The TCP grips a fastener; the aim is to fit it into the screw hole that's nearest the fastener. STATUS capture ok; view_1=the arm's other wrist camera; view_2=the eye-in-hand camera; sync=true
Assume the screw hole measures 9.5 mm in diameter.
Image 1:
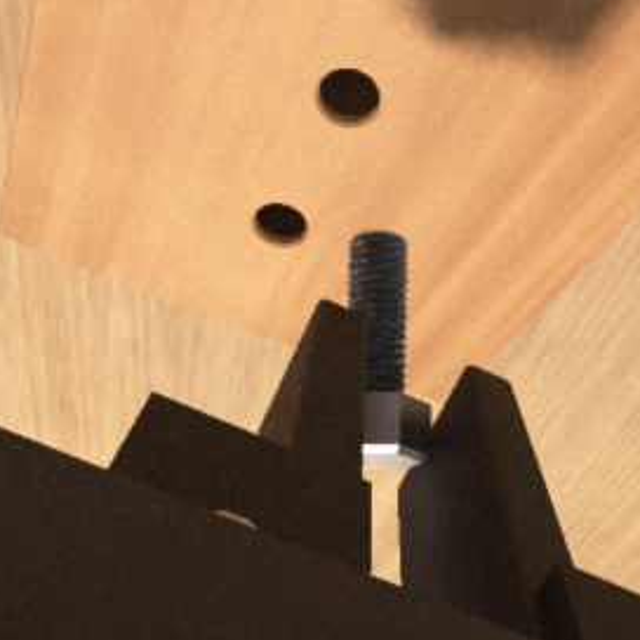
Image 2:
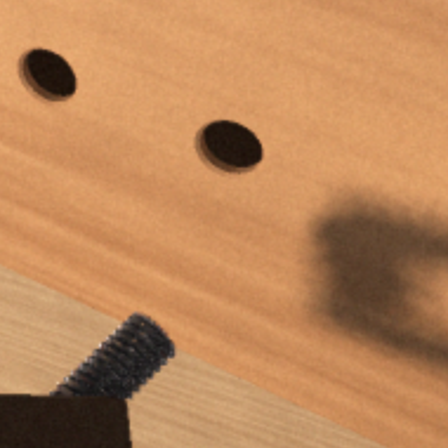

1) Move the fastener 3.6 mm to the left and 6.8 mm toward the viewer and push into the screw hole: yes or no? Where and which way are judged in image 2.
No. Tilt the fastener's back end 15 degrees to the right and 16 degrees toward the viewer, pivoting on its tip. Then make that move, and slide it straight in.
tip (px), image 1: (378, 242)
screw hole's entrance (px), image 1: (348, 98)
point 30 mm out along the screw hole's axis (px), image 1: (320, 235)
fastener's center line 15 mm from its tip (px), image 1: (375, 350)
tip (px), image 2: (154, 333)
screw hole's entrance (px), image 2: (229, 150)
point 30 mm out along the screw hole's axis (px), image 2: (144, 293)
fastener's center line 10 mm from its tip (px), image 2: (101, 385)
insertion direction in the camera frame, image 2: [0.48, -0.65, 0.58]
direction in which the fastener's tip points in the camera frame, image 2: [0.72, -0.63, 0.29]
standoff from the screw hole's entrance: 29.6 mm
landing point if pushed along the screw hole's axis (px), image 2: (234, 191)
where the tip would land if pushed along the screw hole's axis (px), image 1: (398, 106)
